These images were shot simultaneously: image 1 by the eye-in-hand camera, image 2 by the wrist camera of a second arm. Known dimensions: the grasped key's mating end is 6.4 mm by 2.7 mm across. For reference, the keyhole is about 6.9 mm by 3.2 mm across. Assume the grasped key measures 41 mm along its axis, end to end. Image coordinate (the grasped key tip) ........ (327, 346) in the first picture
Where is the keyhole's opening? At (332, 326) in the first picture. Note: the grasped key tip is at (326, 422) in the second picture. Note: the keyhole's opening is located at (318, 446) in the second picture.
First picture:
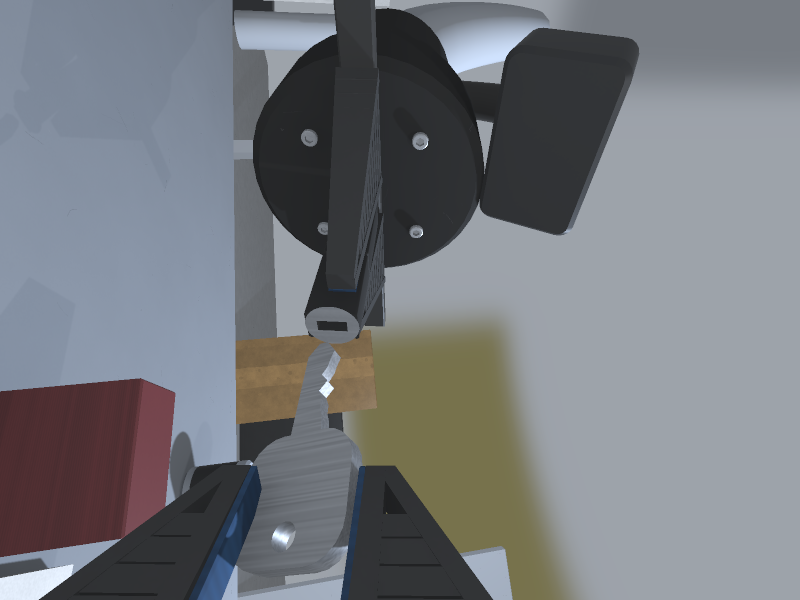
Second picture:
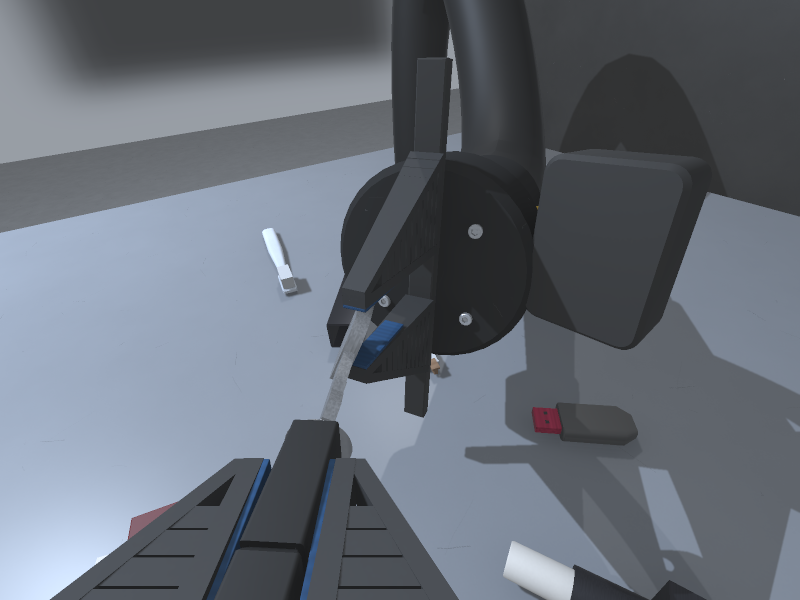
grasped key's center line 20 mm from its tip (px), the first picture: (310, 432)
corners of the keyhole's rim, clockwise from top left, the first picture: (316, 320), (346, 321), (347, 331), (318, 330)
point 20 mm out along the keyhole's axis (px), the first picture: (314, 403)
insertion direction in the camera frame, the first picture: [0.05, -0.69, 0.72]
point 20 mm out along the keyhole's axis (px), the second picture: (340, 380)
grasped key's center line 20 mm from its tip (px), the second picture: (345, 362)
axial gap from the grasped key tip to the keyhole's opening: 6 mm
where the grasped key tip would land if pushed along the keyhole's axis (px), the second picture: (319, 446)
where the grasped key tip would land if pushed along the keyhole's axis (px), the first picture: (332, 325)
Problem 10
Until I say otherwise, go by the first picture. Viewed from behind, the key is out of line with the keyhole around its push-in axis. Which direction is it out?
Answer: Counterclockwise
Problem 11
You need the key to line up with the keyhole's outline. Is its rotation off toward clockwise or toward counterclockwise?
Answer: It's off toward counterclockwise.
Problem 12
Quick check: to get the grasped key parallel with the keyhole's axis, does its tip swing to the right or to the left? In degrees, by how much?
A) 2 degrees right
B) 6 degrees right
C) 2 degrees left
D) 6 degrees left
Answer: A
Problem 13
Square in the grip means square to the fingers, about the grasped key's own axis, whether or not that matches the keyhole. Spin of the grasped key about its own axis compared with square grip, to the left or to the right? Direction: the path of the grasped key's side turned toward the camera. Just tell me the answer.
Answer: left
